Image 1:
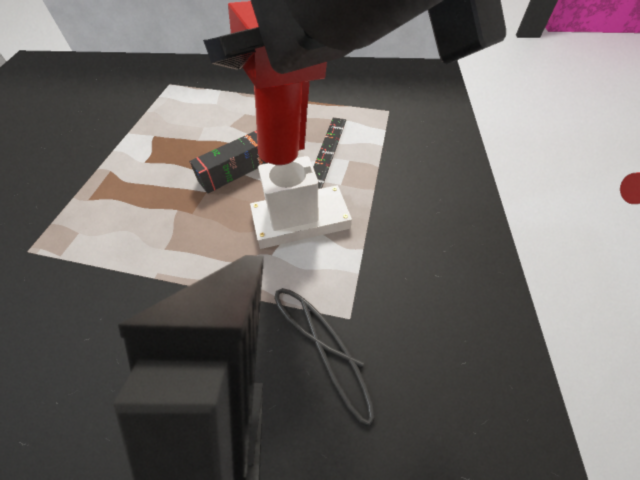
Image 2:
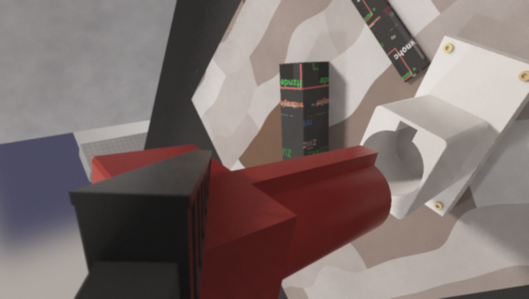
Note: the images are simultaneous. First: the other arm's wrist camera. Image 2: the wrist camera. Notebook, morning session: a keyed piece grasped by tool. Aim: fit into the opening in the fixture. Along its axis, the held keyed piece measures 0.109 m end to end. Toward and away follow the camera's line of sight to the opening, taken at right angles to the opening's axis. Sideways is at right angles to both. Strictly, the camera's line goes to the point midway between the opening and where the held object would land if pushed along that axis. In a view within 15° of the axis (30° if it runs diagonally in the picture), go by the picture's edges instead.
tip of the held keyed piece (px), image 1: (278, 151)
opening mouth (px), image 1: (287, 174)
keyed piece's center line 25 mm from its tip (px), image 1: (278, 127)
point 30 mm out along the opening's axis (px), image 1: (284, 149)
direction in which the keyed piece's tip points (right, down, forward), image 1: [-0.09, 0.60, 0.79]
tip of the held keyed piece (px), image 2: (355, 194)
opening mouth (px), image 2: (389, 163)
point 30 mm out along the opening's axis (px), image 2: (356, 178)
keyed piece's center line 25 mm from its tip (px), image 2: (323, 206)
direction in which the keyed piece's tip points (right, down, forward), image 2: [0.74, -0.12, 0.67]
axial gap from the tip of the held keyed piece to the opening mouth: 32 mm
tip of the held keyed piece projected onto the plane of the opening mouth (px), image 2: (390, 176)
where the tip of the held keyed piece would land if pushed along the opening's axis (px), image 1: (282, 177)

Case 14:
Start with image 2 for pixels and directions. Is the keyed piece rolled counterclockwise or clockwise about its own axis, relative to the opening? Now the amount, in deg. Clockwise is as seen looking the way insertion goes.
11° counterclockwise

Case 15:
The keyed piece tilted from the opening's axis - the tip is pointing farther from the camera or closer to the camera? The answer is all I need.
farther

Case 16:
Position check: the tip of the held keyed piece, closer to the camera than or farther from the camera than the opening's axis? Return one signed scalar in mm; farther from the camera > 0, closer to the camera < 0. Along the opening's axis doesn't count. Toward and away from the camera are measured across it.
3

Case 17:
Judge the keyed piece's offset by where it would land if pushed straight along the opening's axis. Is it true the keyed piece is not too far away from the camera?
No

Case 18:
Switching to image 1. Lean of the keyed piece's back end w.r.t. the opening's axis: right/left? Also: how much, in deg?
6° right
